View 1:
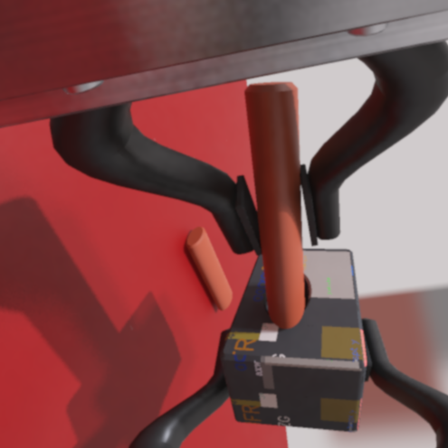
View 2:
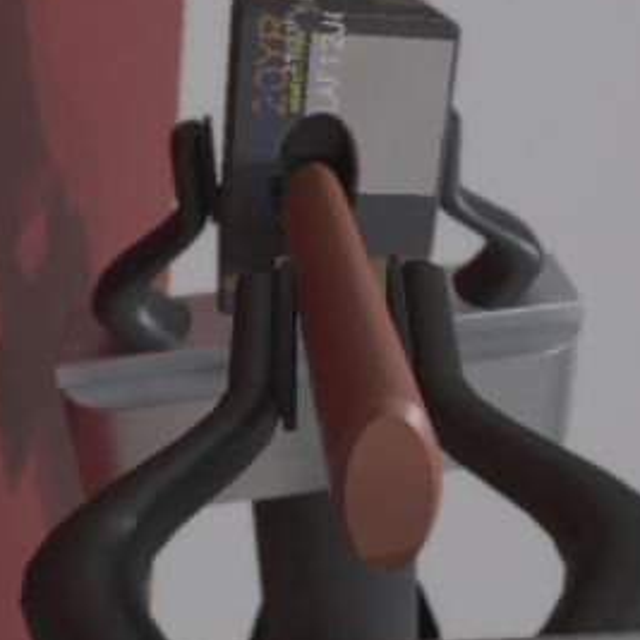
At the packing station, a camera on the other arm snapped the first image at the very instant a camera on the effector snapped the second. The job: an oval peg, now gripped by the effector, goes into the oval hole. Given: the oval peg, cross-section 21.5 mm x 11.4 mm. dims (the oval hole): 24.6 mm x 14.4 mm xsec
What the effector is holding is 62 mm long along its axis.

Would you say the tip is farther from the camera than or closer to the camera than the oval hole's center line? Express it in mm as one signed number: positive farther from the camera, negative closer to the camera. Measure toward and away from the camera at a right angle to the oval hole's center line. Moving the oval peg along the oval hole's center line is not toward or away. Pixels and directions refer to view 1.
-6.7

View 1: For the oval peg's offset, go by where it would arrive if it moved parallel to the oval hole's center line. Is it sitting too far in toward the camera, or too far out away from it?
Too far in toward the camera

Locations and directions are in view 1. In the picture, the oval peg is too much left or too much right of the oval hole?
Too much left

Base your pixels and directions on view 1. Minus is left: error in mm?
-0.7 mm

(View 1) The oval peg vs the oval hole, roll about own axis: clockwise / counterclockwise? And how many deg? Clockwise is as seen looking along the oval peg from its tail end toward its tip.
Counterclockwise, 7.5°

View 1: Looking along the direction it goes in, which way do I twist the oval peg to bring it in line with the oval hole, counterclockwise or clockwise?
Twist it 7.5° clockwise.
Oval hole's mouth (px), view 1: (287, 292)
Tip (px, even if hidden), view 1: (286, 305)
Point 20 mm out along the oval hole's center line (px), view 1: (284, 240)
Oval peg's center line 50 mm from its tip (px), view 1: (275, 142)
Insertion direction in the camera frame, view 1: [0.04, 0.87, 0.49]
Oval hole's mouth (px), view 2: (314, 181)
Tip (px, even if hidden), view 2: (313, 217)
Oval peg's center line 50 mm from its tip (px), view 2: (366, 412)
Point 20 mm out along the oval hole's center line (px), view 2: (331, 235)
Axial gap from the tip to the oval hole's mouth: 0.2 mm
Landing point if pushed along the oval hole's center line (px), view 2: (313, 217)
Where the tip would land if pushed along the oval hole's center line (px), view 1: (286, 306)

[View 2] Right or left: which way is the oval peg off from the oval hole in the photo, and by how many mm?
Left, 1.9 mm

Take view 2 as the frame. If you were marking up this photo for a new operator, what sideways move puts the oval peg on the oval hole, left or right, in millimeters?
Right, 1.9 mm
